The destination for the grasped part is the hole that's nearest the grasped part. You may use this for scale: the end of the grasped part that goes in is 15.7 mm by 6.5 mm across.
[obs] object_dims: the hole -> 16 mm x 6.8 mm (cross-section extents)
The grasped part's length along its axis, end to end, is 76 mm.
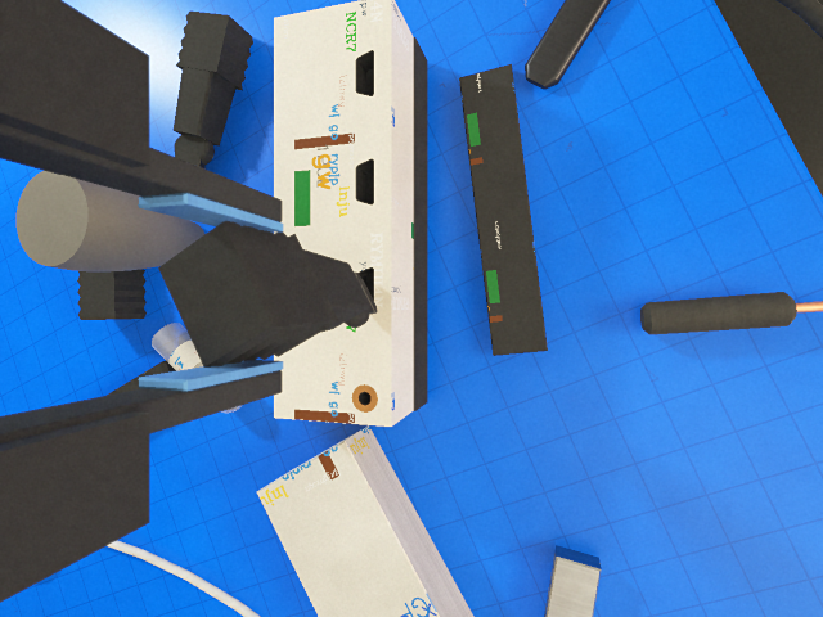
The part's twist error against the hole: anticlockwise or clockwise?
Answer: The twist error is anticlockwise.
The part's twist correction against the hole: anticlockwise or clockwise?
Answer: The twist correction is clockwise.
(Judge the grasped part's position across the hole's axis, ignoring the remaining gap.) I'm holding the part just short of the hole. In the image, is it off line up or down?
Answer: down
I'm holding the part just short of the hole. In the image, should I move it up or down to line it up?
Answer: up
